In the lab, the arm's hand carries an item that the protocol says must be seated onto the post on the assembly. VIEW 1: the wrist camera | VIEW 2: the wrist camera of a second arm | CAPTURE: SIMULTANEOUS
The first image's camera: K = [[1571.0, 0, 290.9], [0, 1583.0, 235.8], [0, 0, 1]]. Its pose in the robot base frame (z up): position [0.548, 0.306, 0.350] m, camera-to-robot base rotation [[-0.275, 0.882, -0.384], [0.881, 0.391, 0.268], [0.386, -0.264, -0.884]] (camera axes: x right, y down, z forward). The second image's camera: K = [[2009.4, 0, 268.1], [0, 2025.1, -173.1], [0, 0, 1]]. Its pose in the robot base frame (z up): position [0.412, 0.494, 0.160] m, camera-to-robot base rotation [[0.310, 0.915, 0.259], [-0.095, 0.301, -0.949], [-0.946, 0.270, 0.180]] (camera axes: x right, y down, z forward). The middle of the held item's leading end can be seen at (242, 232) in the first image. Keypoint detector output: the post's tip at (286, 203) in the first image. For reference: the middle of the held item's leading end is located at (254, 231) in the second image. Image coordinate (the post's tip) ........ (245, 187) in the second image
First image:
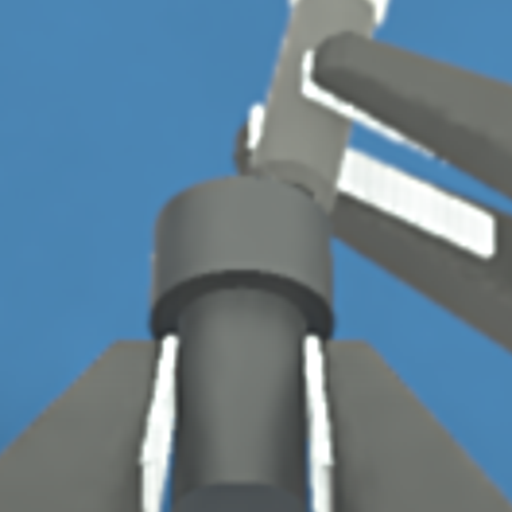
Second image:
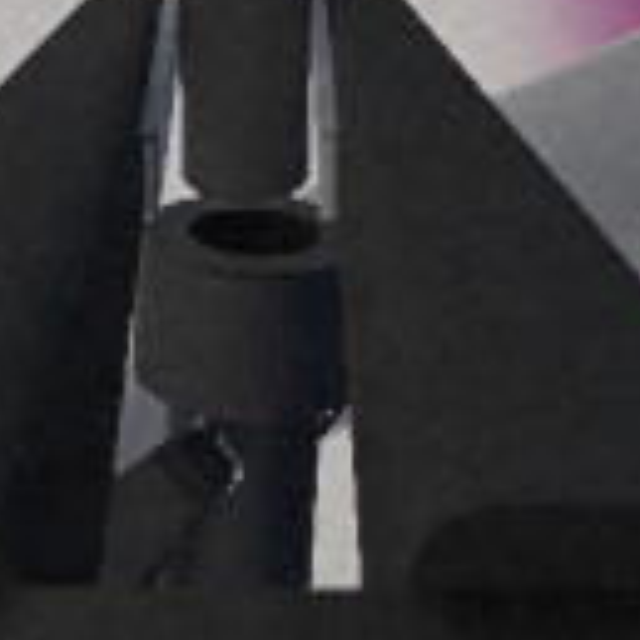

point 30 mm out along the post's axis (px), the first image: (229, 427)
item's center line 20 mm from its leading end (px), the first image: (241, 392)
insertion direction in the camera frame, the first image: [0.18, -0.73, 0.66]
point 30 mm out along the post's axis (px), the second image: (247, 497)
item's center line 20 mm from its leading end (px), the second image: (241, 458)
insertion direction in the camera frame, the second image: [0.00, -0.94, -0.35]
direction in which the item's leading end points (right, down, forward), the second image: [0.05, -0.99, -0.16]
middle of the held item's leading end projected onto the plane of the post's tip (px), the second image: (254, 163)
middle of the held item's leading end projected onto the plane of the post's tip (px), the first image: (254, 189)
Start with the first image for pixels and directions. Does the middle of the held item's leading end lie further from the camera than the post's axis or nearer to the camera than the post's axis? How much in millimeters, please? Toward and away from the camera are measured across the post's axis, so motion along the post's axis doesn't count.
1 mm nearer
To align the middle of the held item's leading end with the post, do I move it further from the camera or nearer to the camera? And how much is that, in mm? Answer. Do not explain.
1 mm further
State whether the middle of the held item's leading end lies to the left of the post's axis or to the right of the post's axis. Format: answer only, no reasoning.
left
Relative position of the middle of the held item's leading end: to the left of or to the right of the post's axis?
left
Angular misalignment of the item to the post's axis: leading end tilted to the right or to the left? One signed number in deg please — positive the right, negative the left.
-11.5
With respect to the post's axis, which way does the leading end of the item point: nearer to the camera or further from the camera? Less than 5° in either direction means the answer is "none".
none
